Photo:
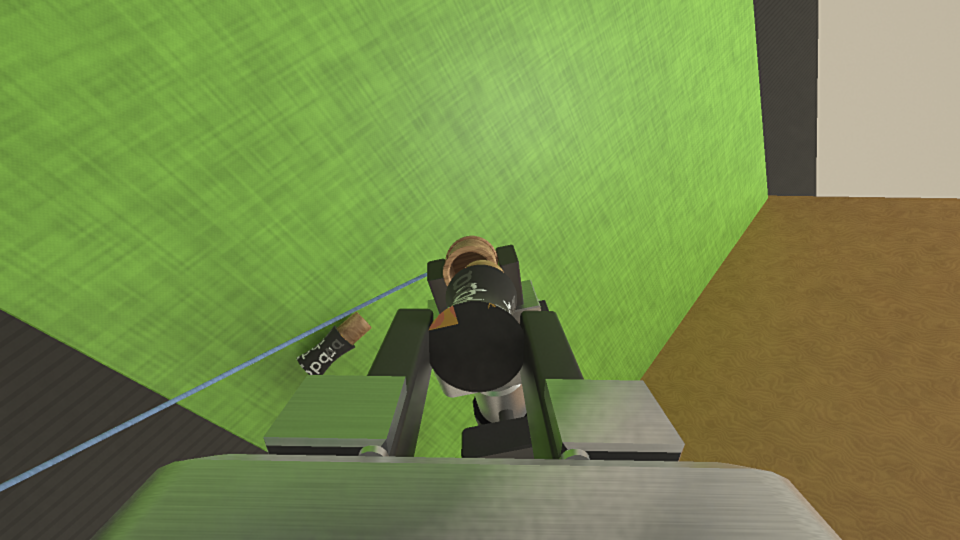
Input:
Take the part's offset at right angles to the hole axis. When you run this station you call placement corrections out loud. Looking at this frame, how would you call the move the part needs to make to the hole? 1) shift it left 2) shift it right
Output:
1

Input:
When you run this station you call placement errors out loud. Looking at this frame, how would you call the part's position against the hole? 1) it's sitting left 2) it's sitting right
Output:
2

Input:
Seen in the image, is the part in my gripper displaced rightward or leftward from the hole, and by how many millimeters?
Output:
Rightward, 7.3 mm

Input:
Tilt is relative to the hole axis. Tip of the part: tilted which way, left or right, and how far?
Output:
2° to the right

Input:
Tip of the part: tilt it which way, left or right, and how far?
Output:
2° to the left
